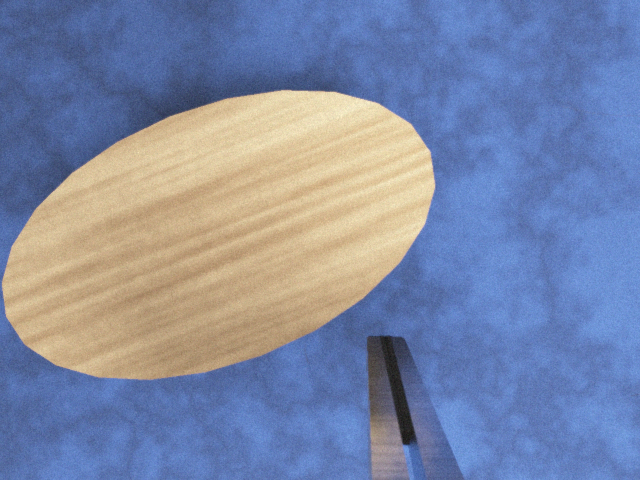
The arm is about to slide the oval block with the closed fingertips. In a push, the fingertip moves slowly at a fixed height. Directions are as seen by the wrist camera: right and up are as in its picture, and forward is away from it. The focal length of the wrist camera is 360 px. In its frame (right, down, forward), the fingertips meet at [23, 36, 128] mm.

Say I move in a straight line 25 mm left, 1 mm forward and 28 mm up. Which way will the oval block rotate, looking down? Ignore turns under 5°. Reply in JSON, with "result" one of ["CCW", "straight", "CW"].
{"result": "CCW"}

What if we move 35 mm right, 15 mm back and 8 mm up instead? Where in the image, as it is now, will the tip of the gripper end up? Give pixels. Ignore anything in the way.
[504, 330]

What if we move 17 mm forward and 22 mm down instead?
[376, 385]

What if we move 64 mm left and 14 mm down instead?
[205, 382]

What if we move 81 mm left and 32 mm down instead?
[157, 432]
